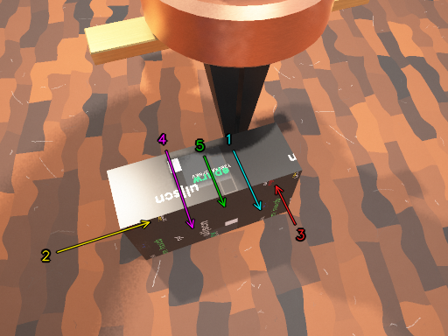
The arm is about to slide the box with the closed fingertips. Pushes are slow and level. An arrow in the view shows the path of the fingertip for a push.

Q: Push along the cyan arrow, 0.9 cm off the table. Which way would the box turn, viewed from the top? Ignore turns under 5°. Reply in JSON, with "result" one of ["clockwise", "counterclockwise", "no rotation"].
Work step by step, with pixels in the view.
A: The push goes from (233, 150) to (260, 209).
In the view, it goes mostly down.
The center of mass is at (208, 193). Projected to the push's height, it's at (209, 206).
The push's line passes right of the center of mass.
Pushing down, right of the center of mass, turns it clockwise.
Answer: {"result": "clockwise"}
